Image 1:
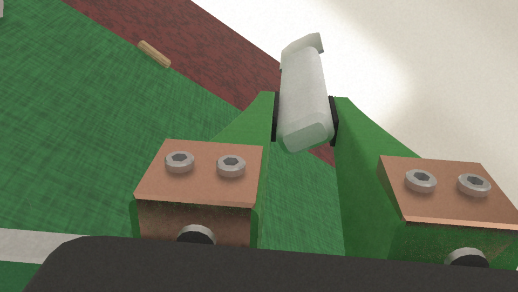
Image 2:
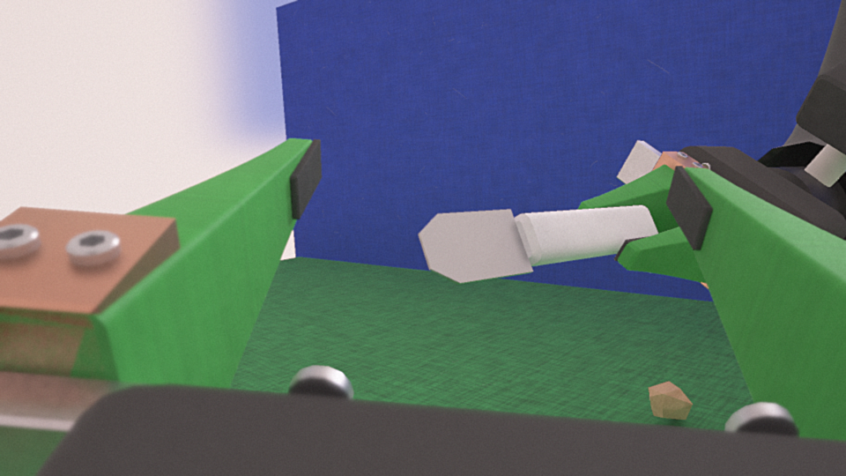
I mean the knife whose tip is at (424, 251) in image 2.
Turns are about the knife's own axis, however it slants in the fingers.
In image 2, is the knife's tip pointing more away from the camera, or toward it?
Toward

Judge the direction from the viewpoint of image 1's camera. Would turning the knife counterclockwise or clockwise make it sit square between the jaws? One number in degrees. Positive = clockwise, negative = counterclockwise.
30.4

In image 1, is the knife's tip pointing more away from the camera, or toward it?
Away

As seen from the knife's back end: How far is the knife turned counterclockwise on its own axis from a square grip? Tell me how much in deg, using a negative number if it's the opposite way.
30.4

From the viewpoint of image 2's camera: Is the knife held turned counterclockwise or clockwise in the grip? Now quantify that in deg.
Clockwise, 30.4°
